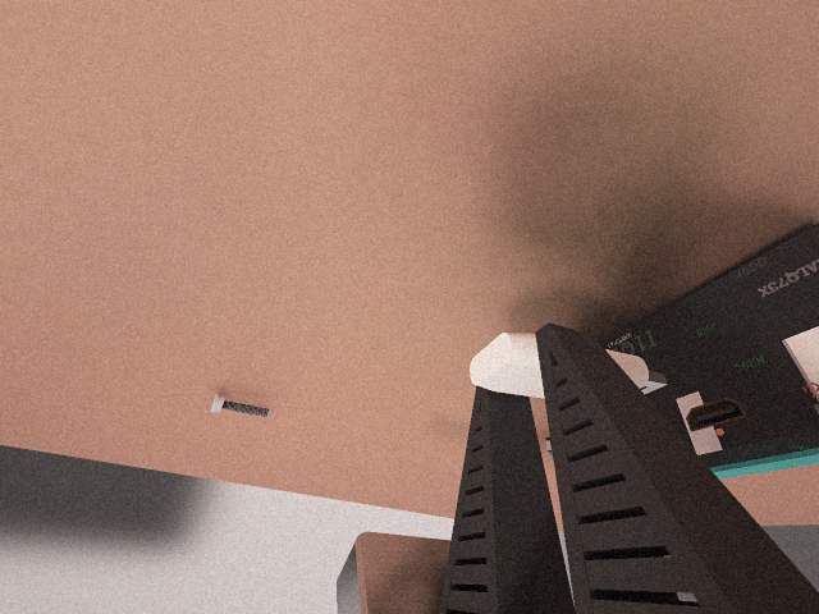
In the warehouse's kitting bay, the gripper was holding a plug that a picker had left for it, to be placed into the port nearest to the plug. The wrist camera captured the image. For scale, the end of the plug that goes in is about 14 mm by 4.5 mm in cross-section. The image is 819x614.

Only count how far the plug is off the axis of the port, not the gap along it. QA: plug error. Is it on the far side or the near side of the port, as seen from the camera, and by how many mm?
Near side, 1.9 mm

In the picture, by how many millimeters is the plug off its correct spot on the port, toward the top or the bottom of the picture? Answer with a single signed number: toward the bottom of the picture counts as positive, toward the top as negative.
-2.6 mm

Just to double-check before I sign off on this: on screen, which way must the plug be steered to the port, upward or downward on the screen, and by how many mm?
Downward, 2.6 mm

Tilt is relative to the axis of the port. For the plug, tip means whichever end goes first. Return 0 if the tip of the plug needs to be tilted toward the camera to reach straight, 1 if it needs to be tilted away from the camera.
0

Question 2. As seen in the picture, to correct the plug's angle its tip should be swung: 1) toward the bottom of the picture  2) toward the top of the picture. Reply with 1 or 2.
1
